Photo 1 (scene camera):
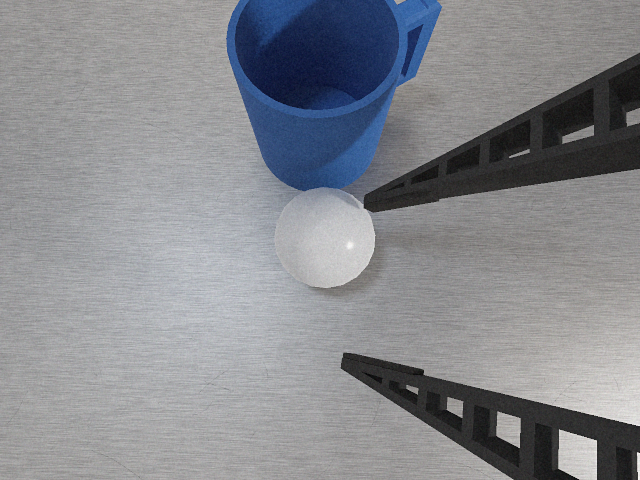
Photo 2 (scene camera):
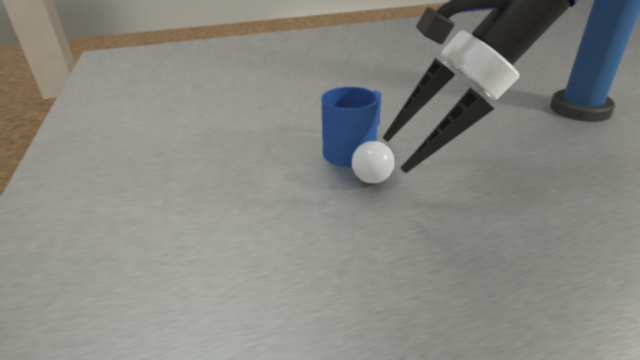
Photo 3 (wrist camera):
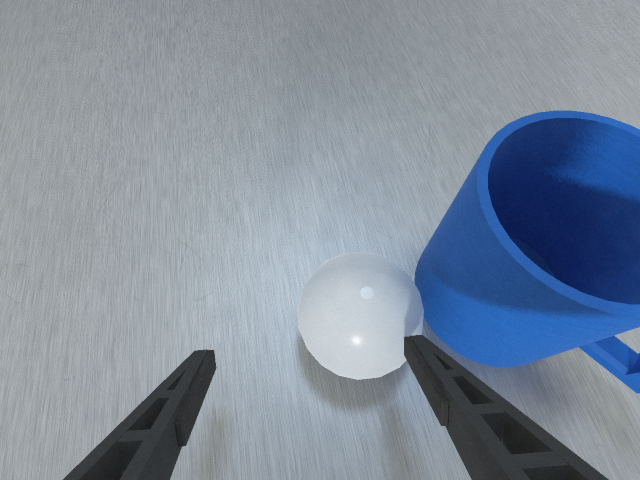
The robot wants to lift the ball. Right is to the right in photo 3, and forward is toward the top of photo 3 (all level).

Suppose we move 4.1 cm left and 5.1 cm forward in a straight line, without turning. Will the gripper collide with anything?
Yes
